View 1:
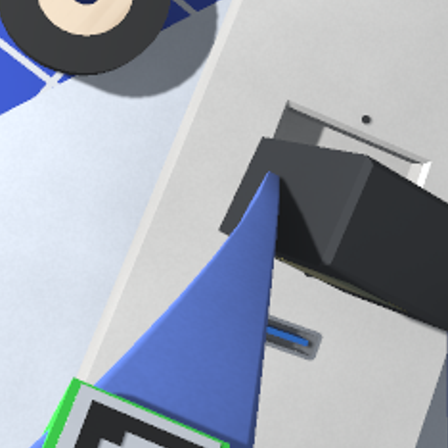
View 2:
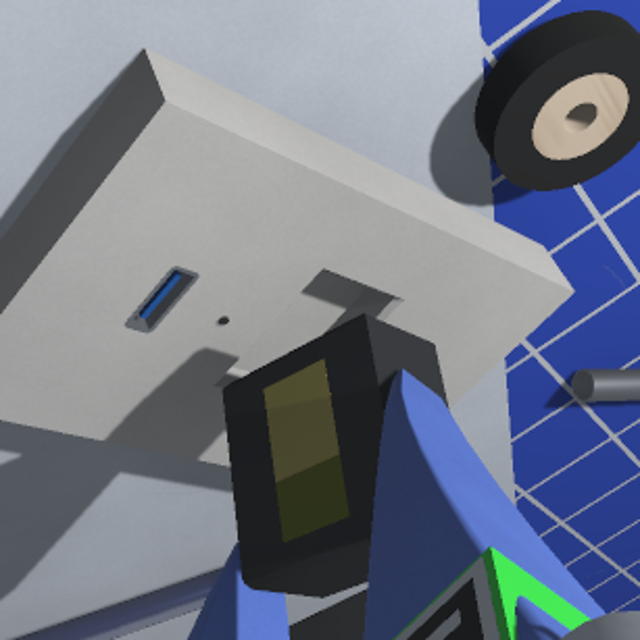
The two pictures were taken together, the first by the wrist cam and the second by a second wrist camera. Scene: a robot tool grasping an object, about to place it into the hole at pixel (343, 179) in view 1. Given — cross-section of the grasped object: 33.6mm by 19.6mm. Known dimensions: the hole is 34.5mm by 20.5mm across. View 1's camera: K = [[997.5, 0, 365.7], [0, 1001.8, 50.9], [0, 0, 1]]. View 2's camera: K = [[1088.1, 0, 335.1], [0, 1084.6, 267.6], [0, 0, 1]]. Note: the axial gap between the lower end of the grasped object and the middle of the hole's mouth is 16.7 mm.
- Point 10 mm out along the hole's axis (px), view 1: (358, 180)
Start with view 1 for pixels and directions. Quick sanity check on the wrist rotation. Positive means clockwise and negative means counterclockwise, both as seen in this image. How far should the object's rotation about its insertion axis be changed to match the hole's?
-4°
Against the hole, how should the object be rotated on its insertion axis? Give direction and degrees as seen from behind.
Anticlockwise 4°
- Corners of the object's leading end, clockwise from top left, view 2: (230, 383), (363, 313), (424, 339), (294, 403)
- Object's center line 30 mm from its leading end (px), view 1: (393, 242)
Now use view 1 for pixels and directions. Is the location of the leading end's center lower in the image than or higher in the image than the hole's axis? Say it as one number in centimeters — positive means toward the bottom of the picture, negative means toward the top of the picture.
0.91
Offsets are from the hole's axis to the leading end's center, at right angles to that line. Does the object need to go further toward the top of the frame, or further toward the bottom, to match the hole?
Further toward the top
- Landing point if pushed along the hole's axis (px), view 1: (281, 211)
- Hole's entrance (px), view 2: (306, 346)
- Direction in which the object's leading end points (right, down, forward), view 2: [-0.15, -0.86, 0.50]
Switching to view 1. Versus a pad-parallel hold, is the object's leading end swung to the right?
No
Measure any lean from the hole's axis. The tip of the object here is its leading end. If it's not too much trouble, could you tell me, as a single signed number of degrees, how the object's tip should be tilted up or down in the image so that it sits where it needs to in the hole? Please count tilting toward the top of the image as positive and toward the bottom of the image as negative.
-2°
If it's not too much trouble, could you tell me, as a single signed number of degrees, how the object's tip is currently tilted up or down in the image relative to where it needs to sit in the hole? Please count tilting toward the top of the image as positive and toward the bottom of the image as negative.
+2°
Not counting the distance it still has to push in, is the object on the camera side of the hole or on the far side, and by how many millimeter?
On the camera side, 12.8 mm.
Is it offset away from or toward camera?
Toward
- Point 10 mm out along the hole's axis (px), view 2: (322, 384)
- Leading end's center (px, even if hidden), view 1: (302, 216)
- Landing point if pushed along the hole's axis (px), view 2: (297, 295)
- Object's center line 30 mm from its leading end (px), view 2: (353, 524)
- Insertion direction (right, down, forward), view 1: [-0.34, 0.09, 0.94]
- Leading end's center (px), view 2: (326, 361)
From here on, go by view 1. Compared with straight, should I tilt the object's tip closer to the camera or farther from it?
Farther from the camera.
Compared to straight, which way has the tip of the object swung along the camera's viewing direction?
Toward the camera
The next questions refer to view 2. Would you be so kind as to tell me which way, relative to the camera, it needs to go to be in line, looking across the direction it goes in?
Away from the camera
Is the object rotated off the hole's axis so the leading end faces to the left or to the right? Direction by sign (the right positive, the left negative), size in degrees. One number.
13
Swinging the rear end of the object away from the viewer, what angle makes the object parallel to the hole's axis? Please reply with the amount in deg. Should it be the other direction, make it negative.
-11
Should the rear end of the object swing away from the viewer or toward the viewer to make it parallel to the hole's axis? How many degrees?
Toward, 11°
